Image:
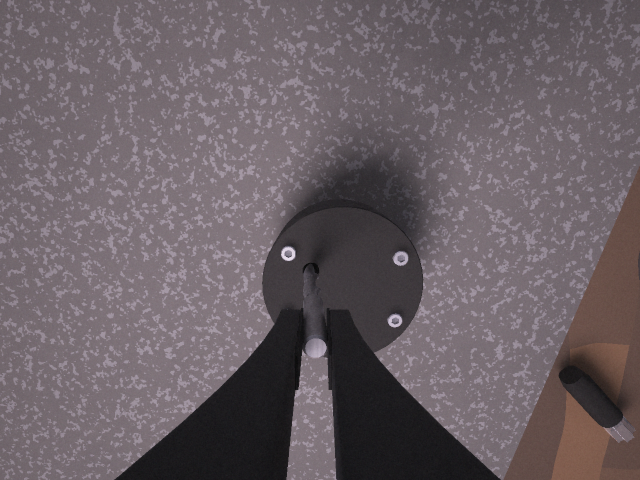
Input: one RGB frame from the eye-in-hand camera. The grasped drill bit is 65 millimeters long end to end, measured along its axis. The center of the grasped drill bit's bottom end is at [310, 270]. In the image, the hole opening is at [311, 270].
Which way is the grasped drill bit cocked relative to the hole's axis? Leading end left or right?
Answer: left

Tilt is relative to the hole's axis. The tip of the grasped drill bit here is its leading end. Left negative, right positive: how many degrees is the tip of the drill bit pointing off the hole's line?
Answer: -2°

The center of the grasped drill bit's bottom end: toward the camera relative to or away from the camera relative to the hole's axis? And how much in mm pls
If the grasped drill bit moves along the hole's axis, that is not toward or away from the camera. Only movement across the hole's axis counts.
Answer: 1 mm toward

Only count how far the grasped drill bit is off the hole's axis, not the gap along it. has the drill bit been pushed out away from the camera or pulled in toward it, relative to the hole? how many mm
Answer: pulled in toward the camera, 1 mm

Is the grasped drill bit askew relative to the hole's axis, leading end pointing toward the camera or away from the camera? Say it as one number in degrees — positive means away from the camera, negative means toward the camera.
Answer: 0

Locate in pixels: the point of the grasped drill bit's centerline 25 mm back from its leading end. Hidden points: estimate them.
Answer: [312, 291]

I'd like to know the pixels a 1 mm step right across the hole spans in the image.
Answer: 2.3

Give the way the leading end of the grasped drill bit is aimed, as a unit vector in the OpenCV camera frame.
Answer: [-0.04, -0.21, 0.98]

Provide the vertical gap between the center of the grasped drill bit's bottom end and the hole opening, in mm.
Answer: 3

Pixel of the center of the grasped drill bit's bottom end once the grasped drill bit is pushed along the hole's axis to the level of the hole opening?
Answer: [311, 268]
